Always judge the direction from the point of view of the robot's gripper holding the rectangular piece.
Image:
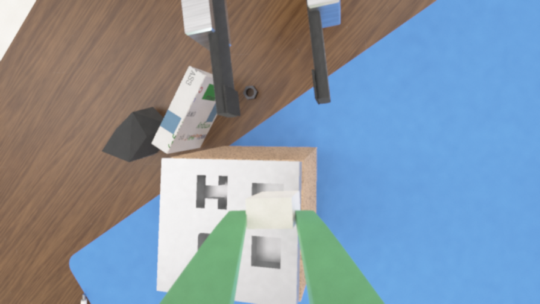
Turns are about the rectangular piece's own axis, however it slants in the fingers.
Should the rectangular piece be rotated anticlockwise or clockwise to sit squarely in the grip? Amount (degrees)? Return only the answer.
Clockwise, 3°

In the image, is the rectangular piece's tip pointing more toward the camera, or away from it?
Away
